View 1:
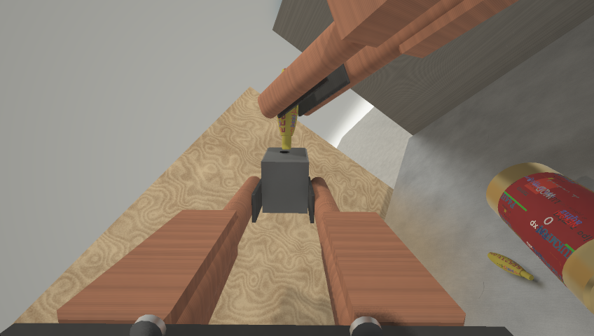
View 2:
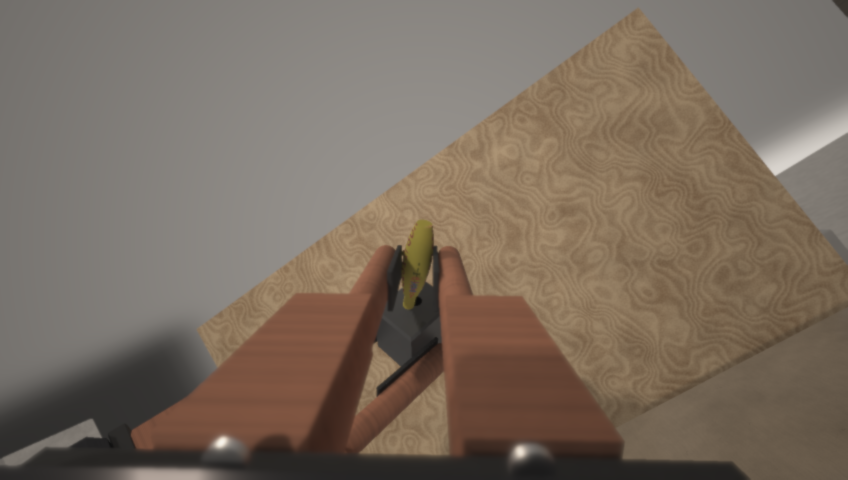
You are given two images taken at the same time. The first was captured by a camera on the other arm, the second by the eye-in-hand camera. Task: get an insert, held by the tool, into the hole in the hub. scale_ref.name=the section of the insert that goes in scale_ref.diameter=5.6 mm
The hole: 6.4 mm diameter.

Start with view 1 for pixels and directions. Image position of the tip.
(286, 149)
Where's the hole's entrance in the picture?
(284, 152)
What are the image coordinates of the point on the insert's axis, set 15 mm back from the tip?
(287, 124)
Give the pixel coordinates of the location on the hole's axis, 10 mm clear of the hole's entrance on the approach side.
(284, 136)
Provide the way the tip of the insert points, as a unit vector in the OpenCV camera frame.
[-0.02, 1.00, 0.06]
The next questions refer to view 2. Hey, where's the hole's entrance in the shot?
(416, 300)
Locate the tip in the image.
(408, 306)
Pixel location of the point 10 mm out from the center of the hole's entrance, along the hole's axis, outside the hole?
(415, 288)
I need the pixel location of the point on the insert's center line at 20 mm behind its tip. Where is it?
(414, 274)
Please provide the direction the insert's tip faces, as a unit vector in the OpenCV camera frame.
[-0.17, 0.85, 0.50]
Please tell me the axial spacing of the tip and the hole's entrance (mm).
3.4
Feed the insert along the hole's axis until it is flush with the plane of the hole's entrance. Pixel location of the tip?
(408, 310)
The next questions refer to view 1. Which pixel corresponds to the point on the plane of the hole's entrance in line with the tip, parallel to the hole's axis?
(286, 154)
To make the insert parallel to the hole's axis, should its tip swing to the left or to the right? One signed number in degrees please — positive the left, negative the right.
-1
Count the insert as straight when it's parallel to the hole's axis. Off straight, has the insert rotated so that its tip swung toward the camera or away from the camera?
Toward the camera
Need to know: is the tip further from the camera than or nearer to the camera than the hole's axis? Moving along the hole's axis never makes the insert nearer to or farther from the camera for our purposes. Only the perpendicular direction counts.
nearer
